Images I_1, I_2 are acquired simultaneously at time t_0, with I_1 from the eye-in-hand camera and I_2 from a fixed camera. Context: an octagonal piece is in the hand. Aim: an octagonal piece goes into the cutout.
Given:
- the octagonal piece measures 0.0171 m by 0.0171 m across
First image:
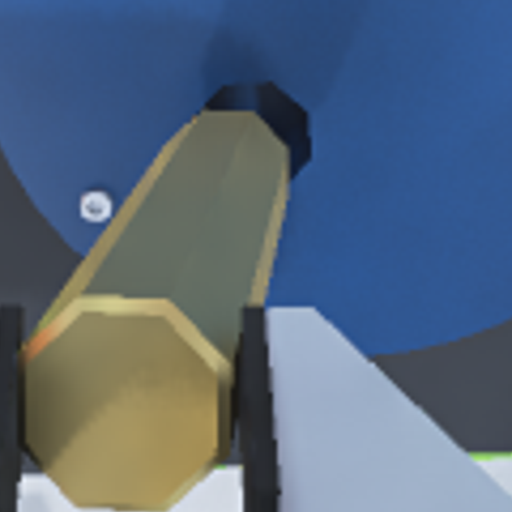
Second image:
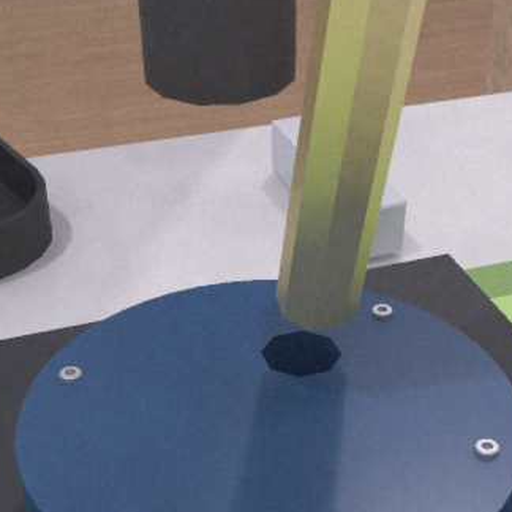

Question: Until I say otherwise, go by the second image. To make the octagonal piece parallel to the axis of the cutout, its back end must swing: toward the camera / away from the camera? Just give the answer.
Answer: Away
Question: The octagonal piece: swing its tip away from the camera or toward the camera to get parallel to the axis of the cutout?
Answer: Toward
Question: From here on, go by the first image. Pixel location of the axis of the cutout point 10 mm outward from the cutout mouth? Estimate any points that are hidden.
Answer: (251, 163)
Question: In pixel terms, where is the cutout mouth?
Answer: (251, 139)
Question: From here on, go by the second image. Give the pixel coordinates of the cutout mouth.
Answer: (301, 353)
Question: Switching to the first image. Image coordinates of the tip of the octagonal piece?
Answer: (227, 170)
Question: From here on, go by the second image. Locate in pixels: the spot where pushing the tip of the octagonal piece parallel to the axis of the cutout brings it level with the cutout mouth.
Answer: (314, 350)
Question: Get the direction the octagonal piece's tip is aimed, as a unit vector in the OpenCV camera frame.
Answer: [-0.07, 0.62, 0.78]
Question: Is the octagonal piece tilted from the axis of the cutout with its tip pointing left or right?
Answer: Left
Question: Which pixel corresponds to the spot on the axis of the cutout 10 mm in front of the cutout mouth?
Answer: (301, 316)
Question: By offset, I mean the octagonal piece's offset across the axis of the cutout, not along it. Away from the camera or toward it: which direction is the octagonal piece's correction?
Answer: Toward the camera.
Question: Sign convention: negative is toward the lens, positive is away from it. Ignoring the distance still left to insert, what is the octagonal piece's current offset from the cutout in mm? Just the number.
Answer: 1.2
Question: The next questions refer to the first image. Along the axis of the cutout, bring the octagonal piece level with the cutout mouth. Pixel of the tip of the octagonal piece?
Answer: (228, 140)
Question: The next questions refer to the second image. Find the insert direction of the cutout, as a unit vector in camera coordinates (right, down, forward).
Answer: [0.03, 0.75, 0.66]
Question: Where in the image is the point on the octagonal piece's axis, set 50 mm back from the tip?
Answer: (351, 108)
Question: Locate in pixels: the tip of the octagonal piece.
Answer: (316, 306)
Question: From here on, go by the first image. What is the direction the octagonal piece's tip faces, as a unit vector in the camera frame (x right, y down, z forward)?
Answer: [0.11, -0.05, 0.99]
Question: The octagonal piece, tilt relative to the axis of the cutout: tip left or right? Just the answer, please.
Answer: Right
